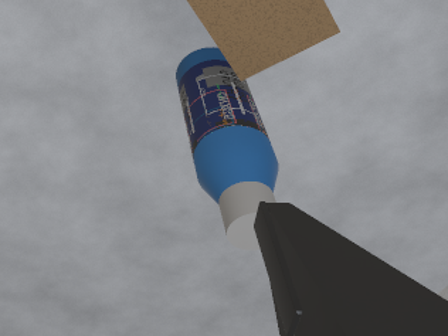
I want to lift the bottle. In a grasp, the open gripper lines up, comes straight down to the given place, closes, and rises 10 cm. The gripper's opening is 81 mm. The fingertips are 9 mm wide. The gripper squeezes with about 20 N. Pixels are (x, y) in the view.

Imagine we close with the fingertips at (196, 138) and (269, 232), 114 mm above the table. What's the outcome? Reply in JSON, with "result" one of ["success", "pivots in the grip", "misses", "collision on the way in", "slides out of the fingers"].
{"result": "success"}
